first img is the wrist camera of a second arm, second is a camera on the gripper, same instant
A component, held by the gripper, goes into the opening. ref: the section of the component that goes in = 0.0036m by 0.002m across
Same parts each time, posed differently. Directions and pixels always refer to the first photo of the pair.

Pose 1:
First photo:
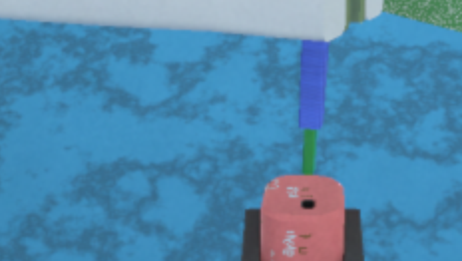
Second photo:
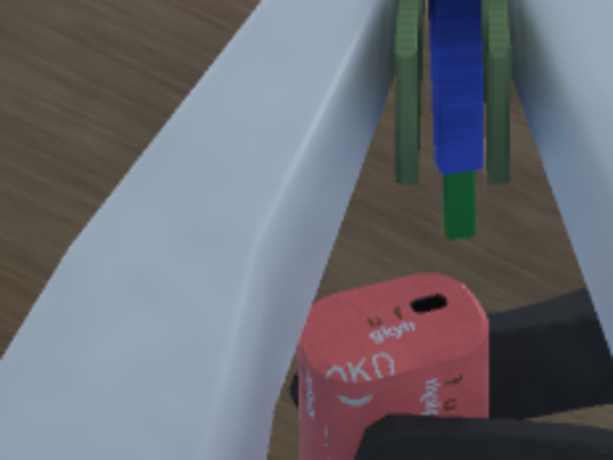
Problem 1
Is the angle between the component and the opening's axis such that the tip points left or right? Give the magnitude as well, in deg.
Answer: left, 2 degrees
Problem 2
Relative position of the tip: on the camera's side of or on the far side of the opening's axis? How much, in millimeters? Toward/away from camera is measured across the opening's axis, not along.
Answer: camera's side, 4 mm
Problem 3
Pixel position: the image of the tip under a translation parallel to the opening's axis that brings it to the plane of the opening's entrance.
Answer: (307, 212)

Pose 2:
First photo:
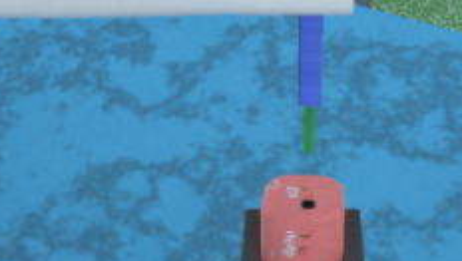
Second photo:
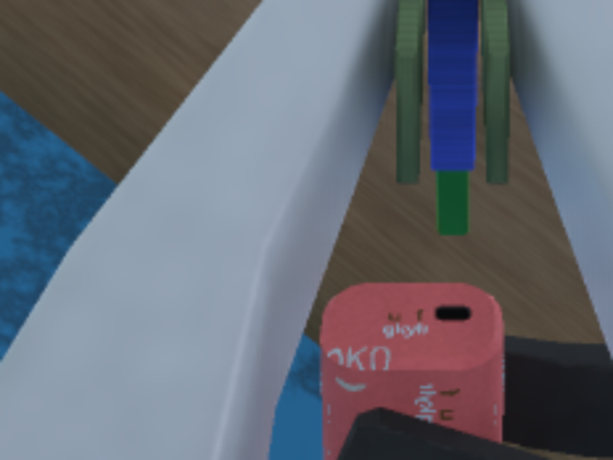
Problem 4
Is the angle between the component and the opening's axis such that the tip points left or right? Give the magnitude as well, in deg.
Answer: 0 degrees
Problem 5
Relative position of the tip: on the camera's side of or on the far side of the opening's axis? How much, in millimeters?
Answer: 0 mm
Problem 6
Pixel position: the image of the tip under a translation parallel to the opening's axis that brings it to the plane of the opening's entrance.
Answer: (308, 204)

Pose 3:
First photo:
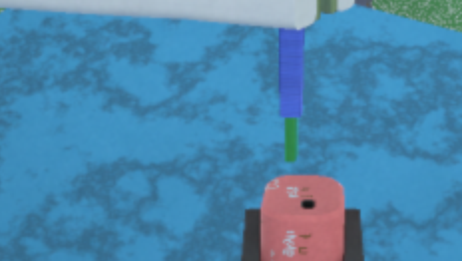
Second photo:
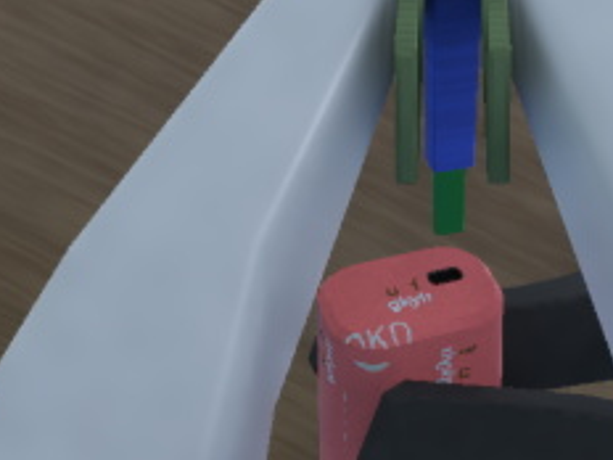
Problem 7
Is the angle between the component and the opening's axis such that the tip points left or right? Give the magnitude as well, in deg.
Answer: 0 degrees
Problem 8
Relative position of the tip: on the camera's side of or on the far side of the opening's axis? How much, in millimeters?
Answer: far side, 1 mm
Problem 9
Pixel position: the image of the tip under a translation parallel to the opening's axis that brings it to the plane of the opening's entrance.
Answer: (290, 201)

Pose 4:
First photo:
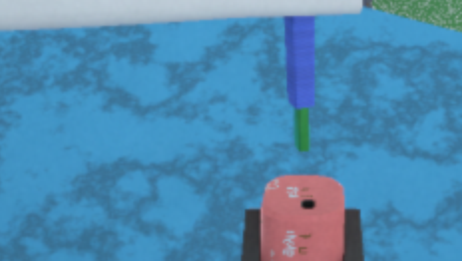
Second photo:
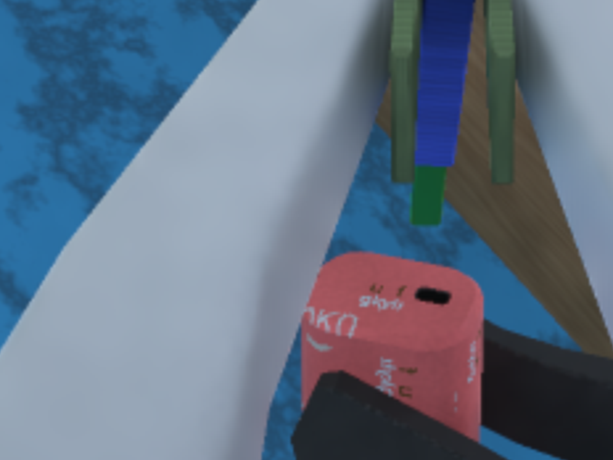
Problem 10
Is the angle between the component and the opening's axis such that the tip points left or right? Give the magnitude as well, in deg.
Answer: right, 2 degrees
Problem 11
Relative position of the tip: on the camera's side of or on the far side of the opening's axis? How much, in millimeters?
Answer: far side, 1 mm
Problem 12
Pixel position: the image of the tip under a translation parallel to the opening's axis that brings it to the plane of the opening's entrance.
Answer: (301, 202)
